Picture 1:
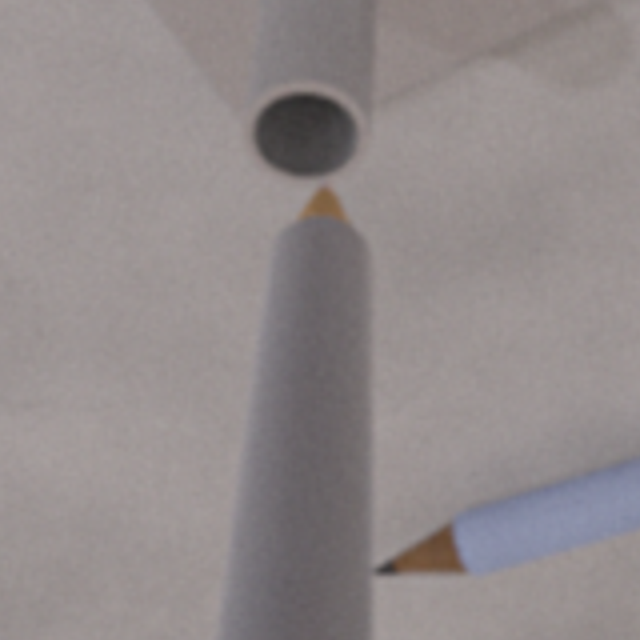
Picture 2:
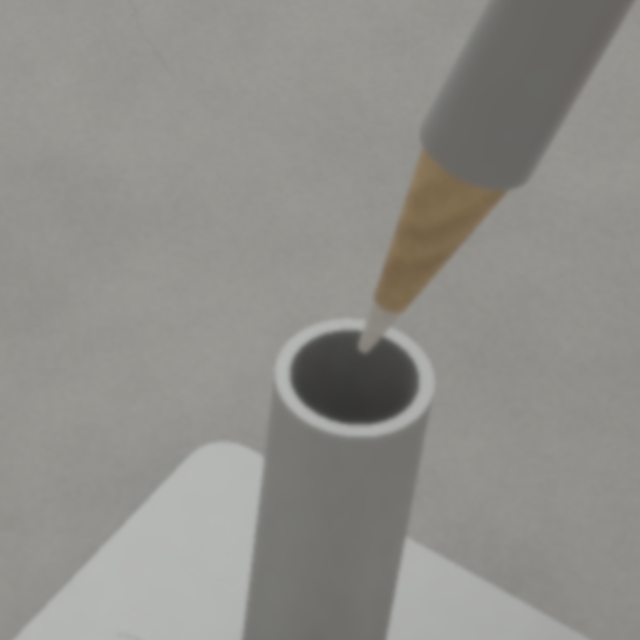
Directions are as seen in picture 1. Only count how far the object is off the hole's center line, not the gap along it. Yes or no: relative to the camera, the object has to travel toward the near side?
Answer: Yes
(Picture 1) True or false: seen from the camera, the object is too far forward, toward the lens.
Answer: False
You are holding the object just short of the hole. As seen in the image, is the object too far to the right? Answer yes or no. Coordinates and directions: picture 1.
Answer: Yes
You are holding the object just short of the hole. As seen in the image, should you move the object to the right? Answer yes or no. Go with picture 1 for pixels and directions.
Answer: No
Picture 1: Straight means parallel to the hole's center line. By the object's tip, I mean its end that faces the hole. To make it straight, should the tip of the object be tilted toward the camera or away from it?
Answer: The tip should be tilted 17.9° toward the camera.
